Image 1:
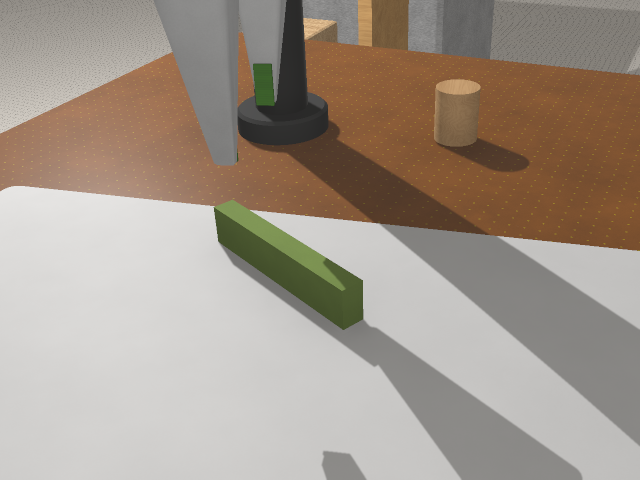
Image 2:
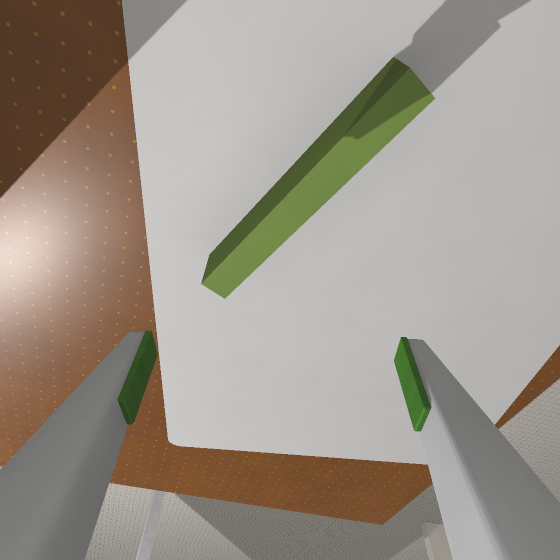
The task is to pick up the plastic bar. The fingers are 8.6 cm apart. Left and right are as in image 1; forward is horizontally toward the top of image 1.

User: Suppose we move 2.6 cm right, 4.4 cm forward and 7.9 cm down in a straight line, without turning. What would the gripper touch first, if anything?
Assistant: The plastic bar
